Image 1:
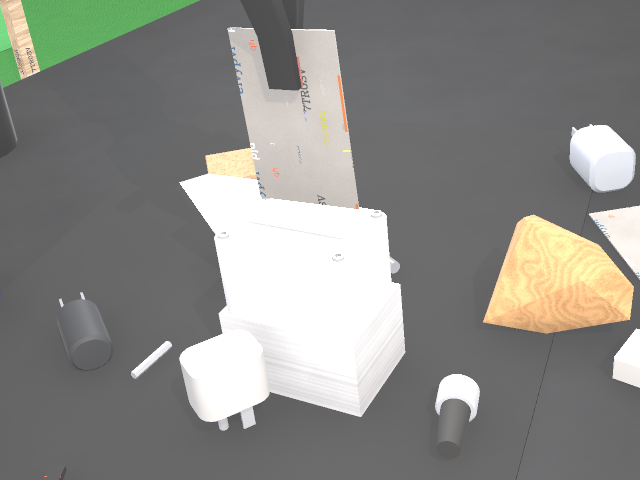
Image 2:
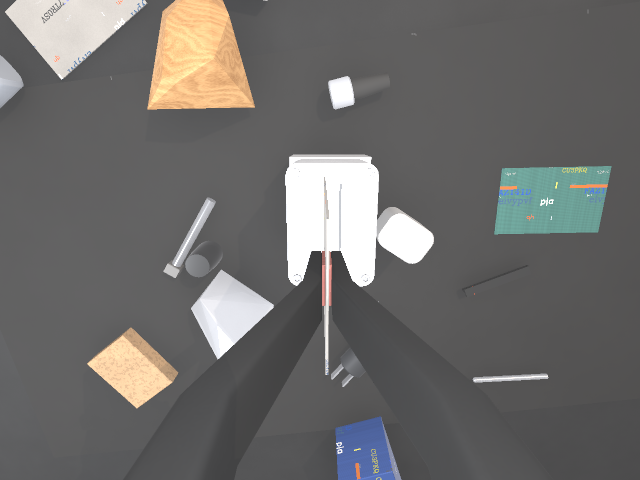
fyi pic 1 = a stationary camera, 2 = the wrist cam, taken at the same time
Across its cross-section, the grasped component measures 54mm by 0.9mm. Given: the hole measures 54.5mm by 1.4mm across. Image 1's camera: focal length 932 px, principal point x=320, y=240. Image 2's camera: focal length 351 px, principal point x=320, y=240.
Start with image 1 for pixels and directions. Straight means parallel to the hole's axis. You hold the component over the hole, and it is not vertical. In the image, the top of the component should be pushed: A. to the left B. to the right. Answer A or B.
B

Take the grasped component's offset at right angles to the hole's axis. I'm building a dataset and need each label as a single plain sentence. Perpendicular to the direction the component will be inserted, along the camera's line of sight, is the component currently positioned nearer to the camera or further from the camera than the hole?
It is positioned further from the camera.

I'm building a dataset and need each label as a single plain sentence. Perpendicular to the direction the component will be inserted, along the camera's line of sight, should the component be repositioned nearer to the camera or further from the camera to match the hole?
It should be repositioned nearer to the camera.

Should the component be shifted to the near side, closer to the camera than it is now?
Yes

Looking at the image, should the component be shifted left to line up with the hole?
Yes

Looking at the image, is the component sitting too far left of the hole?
No

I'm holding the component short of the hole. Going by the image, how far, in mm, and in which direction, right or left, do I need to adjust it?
10 mm, left
